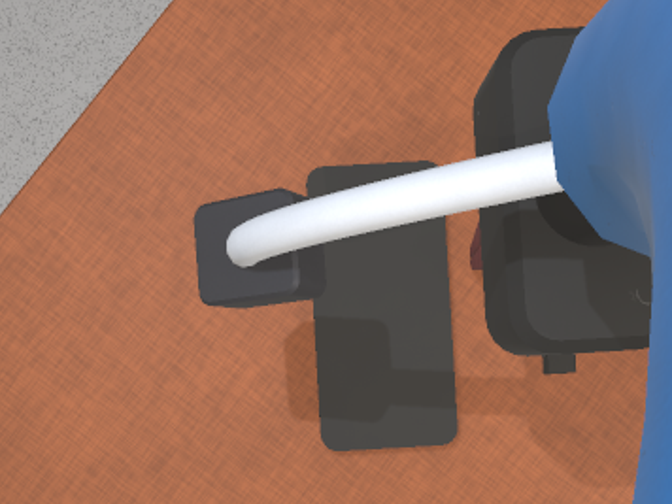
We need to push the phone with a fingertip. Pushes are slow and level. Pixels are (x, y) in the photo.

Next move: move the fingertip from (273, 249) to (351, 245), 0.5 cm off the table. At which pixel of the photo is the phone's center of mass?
(381, 306)

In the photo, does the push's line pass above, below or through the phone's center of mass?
Above it

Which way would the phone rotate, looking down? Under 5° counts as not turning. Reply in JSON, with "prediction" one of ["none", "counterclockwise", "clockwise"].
{"prediction": "clockwise"}
